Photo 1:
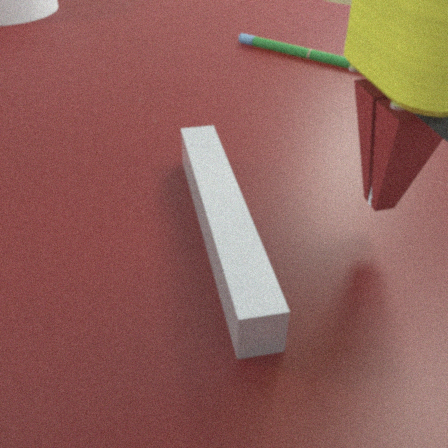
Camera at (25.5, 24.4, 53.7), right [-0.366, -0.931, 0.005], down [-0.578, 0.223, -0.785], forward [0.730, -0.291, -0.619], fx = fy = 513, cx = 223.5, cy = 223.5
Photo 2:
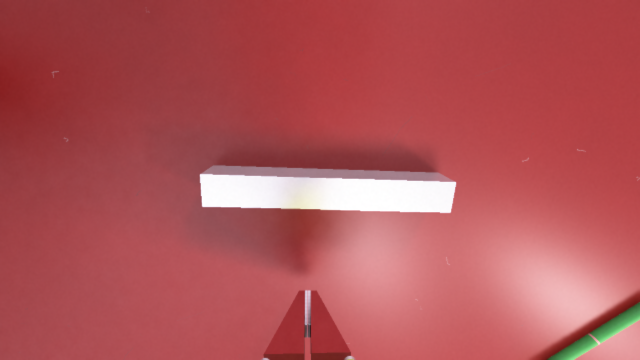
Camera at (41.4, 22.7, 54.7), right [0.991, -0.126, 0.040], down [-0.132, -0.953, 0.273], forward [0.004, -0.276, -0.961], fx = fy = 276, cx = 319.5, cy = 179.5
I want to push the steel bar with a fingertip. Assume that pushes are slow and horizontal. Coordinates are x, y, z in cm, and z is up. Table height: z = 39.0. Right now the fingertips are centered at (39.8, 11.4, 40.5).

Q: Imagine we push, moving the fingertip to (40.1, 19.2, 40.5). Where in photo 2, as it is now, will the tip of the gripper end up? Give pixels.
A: (292, 172)

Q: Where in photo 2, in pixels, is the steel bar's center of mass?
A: (328, 188)

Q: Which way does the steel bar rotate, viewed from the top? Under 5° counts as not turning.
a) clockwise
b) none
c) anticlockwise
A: a
